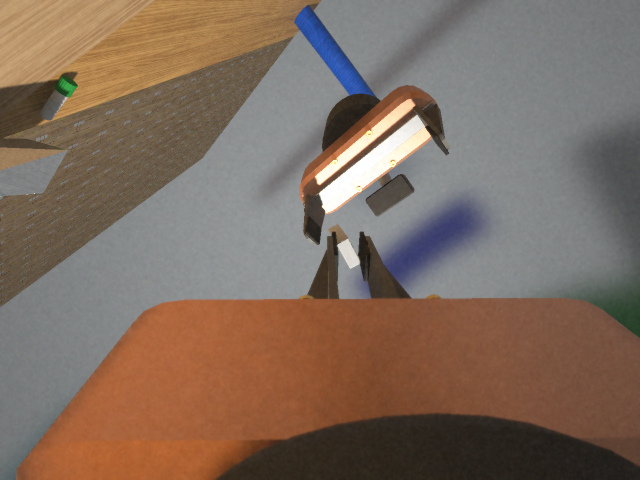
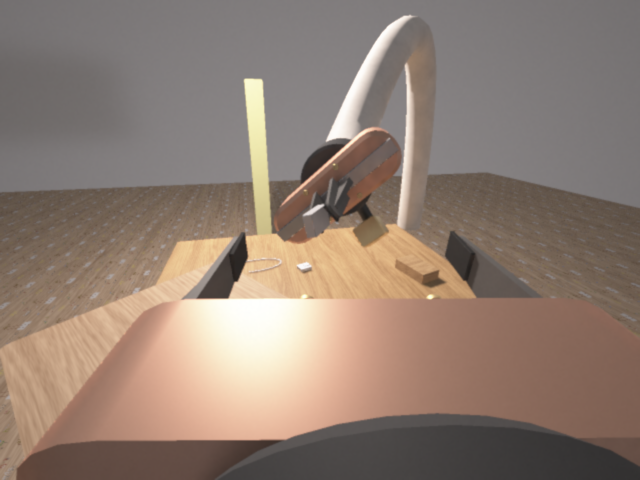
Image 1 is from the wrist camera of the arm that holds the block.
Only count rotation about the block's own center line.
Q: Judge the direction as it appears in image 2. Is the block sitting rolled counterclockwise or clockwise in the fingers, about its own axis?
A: clockwise

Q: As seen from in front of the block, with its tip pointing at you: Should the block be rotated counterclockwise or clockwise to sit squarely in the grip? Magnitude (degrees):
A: counterclockwise, 28.3°

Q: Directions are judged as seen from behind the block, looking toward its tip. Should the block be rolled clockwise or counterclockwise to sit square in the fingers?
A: clockwise
